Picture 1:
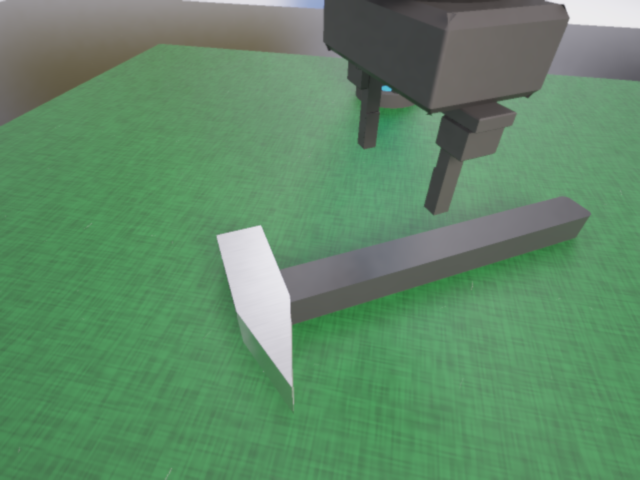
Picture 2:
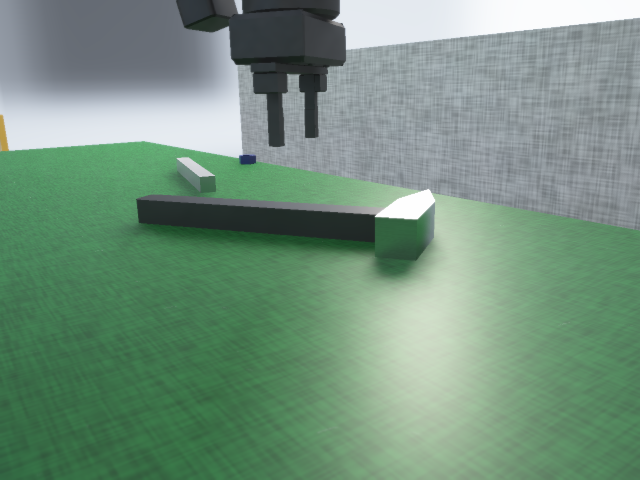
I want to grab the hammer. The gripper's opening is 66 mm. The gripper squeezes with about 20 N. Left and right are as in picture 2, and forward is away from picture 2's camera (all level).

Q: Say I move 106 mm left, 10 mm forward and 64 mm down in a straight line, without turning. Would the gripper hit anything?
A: Yes
